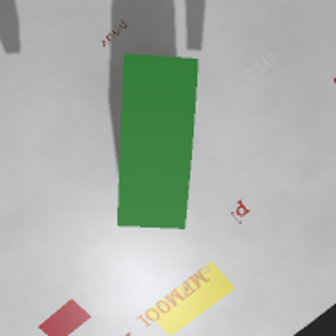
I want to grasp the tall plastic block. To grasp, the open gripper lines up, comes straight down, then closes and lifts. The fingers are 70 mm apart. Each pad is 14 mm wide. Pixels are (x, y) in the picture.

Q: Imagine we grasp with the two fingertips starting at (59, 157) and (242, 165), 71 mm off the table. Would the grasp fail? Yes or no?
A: Yes
